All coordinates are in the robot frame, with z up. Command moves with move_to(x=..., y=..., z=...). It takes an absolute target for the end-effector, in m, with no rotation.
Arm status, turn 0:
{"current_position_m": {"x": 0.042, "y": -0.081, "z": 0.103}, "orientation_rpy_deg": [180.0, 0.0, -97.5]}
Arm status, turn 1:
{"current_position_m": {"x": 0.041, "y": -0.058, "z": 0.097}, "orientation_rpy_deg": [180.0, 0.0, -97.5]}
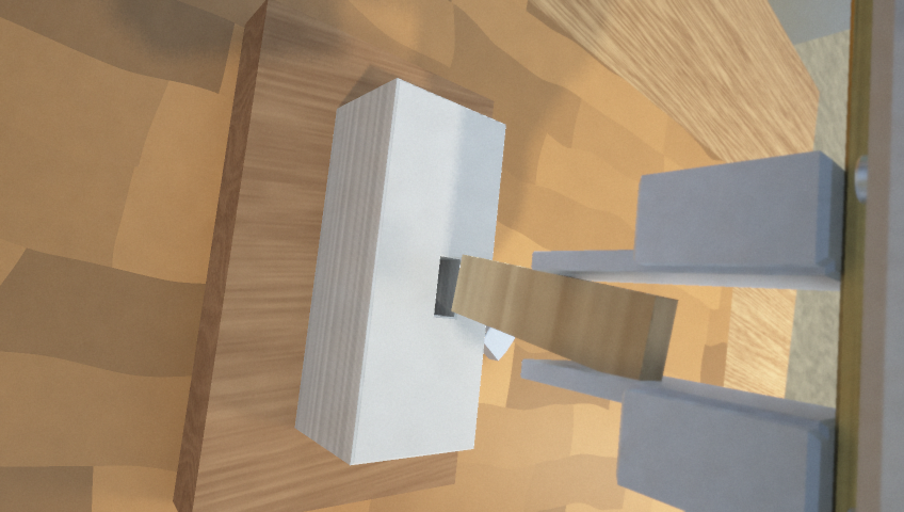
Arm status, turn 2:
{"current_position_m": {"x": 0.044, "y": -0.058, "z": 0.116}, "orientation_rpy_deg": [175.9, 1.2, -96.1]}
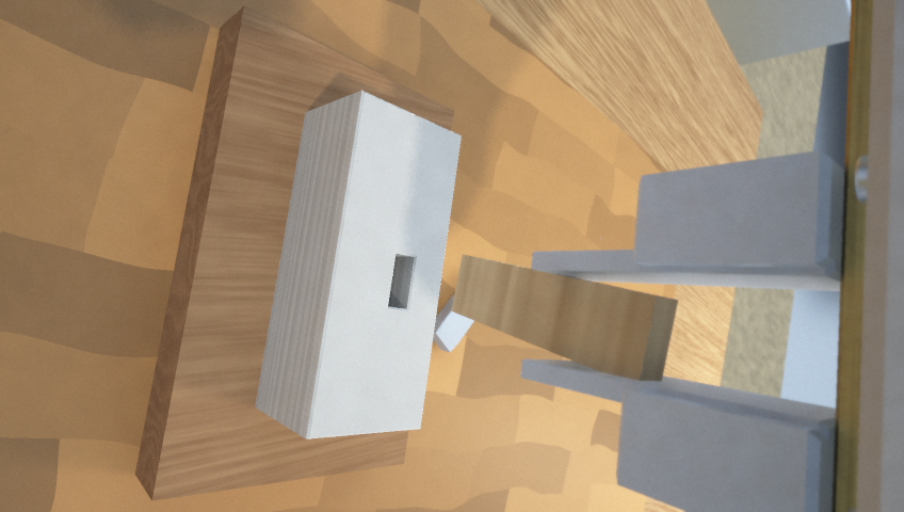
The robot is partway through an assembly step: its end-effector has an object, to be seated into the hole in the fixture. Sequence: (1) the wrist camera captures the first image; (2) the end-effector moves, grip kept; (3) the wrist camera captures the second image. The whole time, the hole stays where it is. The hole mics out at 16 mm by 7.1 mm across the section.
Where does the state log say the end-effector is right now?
{"x": 0.044, "y": -0.058, "z": 0.116}
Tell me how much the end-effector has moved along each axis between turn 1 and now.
{"x": 0.003, "y": 0.000, "z": 0.019}
